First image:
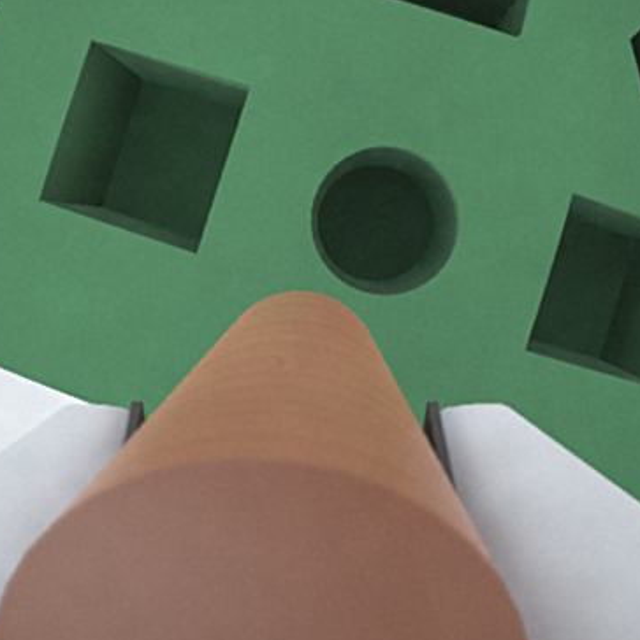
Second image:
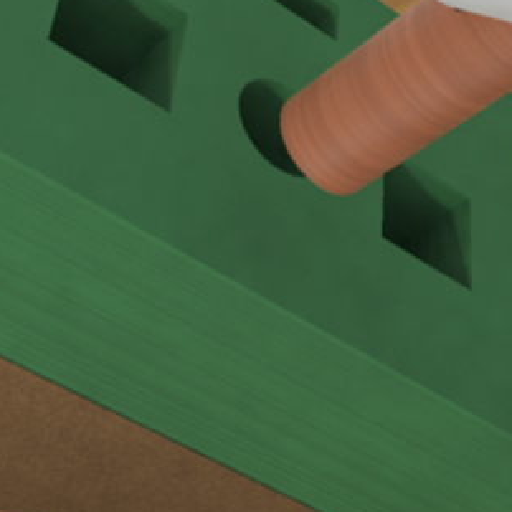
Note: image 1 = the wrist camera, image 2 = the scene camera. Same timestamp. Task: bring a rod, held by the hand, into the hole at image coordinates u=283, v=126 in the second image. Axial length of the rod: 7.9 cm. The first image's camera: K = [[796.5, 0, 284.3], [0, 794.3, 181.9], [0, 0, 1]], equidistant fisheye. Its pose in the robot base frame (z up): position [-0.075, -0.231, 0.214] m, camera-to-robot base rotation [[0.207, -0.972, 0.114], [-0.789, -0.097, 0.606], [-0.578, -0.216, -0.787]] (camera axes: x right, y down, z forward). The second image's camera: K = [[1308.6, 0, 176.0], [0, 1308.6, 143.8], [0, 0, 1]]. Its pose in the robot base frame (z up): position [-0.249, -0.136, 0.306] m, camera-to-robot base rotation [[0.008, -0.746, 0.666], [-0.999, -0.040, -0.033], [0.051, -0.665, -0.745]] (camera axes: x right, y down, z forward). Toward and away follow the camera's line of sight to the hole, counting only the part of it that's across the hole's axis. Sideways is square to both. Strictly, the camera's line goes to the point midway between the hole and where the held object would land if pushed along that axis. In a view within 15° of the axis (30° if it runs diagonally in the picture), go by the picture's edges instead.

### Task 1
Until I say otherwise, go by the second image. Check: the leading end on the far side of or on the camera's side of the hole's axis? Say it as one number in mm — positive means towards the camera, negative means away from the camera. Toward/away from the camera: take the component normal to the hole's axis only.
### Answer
22.6

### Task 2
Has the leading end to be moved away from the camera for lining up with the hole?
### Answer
Yes

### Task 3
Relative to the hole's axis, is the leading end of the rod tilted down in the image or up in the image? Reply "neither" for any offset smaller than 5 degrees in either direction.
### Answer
neither

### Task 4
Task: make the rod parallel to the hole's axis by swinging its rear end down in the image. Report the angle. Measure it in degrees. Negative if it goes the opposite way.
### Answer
-1

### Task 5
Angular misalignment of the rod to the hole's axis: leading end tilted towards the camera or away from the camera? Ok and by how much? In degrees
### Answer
1 degree towards

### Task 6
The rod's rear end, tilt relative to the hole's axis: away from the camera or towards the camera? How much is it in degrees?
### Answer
1 degree away

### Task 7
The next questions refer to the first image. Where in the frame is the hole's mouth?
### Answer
(385, 220)

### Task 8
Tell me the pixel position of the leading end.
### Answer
(299, 369)

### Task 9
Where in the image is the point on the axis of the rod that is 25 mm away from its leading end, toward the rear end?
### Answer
(294, 411)

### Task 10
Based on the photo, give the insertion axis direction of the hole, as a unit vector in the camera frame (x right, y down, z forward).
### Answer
[0.07, 0.06, 1.00]

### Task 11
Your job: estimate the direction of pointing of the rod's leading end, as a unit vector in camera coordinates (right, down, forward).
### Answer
[0.04, 0.06, 1.00]

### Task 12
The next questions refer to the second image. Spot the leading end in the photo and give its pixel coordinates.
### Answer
(323, 144)

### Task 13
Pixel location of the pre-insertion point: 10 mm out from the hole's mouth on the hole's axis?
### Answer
(314, 102)

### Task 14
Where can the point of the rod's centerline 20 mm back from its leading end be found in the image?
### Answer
(400, 90)

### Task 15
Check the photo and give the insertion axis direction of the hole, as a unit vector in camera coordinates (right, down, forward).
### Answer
[-0.59, 0.48, 0.65]

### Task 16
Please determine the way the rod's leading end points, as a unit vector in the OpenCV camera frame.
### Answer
[-0.61, 0.48, 0.63]

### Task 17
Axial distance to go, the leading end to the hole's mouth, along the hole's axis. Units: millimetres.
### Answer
21.6 mm

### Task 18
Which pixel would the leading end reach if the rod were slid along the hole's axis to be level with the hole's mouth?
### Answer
(251, 197)

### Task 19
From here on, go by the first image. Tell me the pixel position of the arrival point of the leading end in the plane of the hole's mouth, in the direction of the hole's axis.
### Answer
(305, 346)

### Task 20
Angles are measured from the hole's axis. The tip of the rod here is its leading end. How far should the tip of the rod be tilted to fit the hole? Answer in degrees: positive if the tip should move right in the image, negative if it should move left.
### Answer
+2°

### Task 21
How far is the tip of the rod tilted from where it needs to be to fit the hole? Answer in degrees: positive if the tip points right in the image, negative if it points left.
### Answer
-2°

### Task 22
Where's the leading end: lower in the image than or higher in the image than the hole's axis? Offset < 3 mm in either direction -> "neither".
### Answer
Lower

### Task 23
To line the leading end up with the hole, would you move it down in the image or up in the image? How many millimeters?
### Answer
20.2 mm up
